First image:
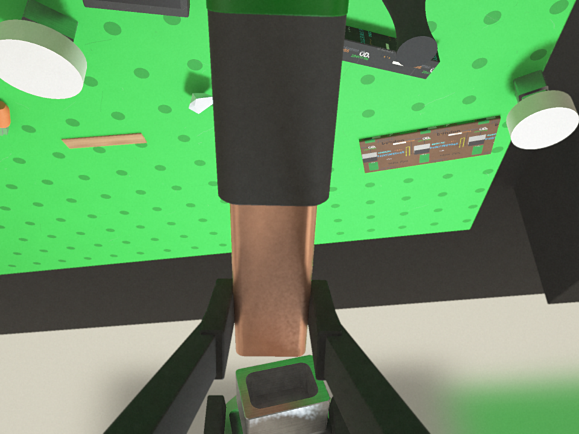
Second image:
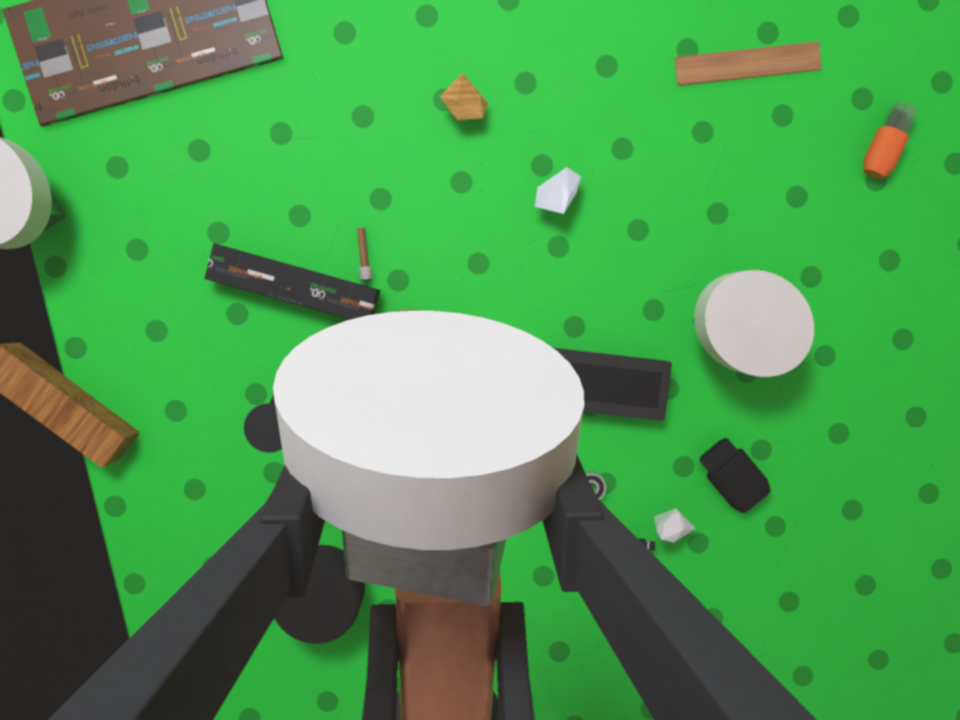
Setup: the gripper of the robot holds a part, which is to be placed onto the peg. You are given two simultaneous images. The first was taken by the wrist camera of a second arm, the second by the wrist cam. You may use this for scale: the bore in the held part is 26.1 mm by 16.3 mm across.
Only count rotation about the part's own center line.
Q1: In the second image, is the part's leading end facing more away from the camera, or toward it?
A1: away
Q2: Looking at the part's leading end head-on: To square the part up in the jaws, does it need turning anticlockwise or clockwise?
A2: clockwise
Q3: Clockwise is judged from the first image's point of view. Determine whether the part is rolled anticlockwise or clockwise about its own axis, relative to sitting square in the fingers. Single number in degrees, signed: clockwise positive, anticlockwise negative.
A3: -14
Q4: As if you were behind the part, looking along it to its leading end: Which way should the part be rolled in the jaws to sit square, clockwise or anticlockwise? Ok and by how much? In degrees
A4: anticlockwise, 14°
